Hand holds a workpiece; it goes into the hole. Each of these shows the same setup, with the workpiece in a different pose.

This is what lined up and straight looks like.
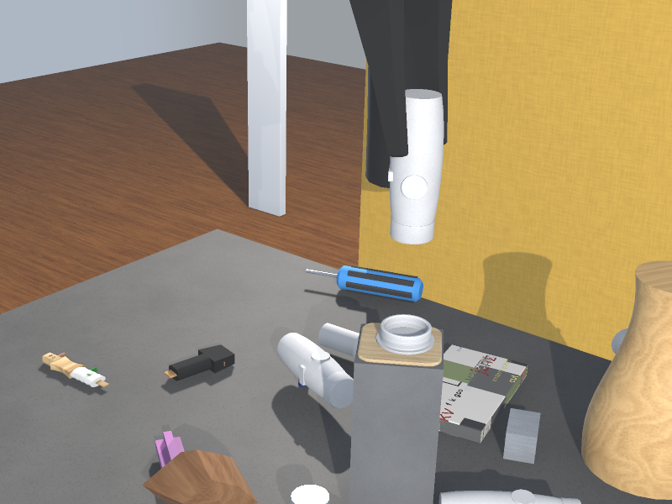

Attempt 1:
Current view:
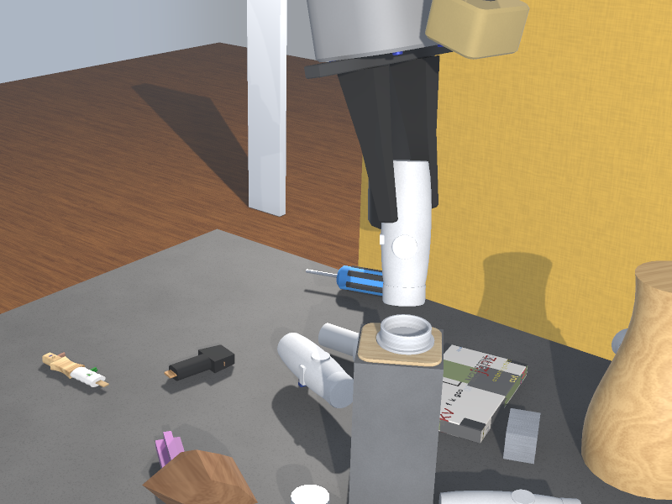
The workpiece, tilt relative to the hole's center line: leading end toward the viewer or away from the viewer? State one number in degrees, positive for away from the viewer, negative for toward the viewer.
-15
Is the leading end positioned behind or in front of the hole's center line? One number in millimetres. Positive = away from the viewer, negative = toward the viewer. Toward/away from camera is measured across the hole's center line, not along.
-2.4
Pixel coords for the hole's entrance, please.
(406, 325)
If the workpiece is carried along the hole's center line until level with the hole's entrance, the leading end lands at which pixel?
(402, 327)
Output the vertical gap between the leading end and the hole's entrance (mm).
14.7

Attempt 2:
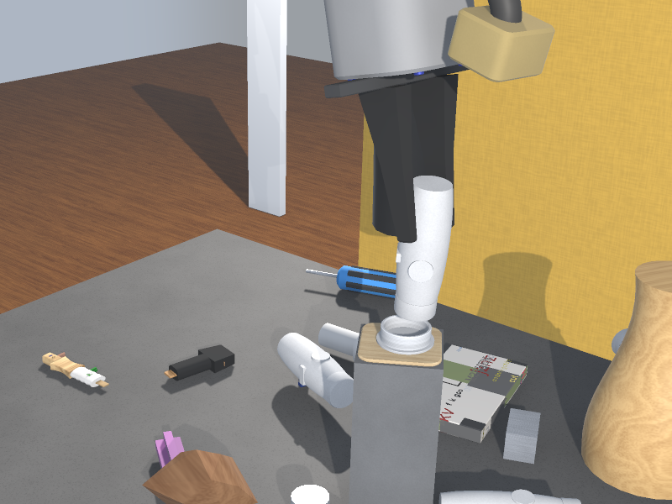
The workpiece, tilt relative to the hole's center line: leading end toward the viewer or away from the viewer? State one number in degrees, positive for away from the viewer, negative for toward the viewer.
4
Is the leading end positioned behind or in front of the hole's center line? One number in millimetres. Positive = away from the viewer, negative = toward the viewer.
4.0
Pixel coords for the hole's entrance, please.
(406, 325)
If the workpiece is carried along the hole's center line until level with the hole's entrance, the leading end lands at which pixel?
(413, 322)
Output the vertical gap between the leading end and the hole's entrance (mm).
6.7

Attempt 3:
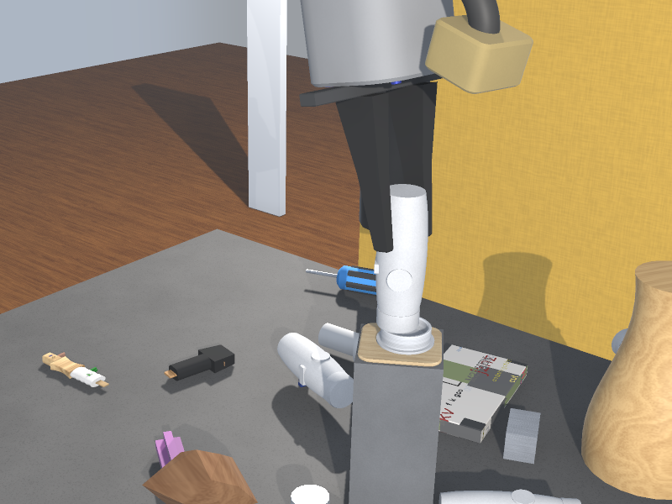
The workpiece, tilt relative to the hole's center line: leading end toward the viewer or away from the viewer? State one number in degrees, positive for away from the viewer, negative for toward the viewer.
0
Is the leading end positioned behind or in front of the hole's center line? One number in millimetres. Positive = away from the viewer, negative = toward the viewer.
-6.4
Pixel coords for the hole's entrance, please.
(406, 325)
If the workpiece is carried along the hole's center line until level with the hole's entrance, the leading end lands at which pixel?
(397, 330)
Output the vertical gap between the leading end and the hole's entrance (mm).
3.7

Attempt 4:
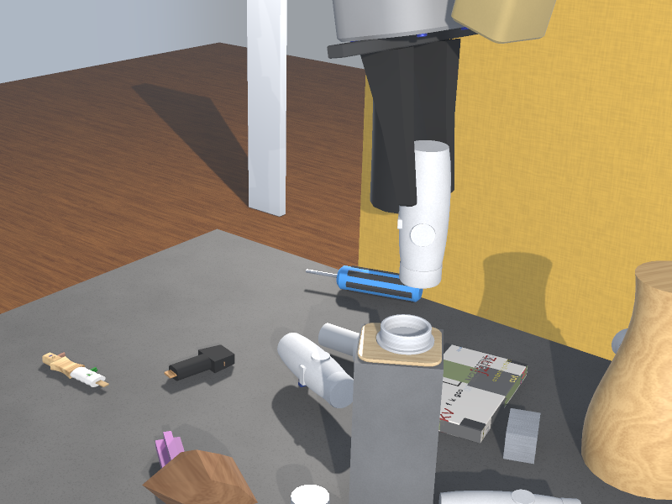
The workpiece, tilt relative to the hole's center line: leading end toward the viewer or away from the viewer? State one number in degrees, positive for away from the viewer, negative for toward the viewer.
0
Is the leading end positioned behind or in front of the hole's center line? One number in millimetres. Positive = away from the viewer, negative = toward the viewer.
10.1
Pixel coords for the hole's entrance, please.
(406, 325)
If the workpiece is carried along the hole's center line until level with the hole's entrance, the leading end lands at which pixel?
(417, 317)
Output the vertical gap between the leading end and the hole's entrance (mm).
22.8

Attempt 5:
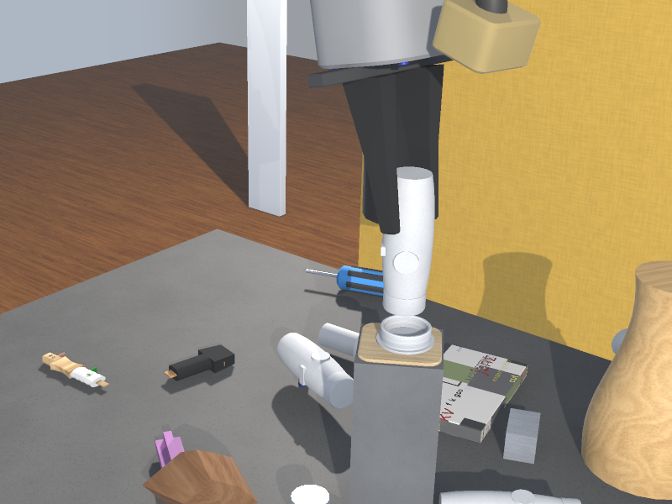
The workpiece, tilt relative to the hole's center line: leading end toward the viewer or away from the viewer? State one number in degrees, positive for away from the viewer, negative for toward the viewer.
0
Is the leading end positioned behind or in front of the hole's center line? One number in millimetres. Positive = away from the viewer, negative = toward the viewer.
-1.9
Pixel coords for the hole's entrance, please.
(406, 325)
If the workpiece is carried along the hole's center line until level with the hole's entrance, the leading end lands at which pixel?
(402, 326)
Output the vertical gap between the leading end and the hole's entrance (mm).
11.7

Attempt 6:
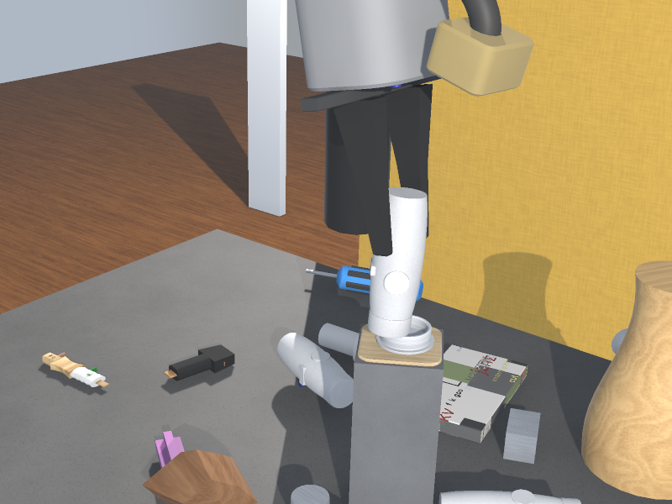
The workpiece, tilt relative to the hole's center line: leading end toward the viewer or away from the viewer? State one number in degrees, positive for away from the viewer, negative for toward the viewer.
-4
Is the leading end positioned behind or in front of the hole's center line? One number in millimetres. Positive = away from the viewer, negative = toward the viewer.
-11.8
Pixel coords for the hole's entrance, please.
(406, 325)
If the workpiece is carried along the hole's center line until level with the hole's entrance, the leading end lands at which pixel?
(388, 334)
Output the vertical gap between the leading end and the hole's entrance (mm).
2.9

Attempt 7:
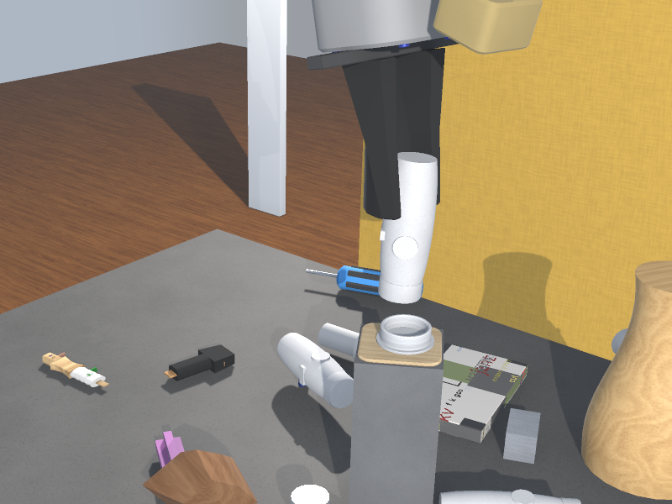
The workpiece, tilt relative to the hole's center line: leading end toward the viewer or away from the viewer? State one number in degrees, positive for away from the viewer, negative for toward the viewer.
-3
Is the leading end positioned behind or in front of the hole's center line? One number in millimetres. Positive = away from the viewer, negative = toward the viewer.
-5.3
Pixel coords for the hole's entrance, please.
(406, 325)
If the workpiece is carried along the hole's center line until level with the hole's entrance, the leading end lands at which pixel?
(397, 329)
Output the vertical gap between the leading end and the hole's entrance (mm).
20.1
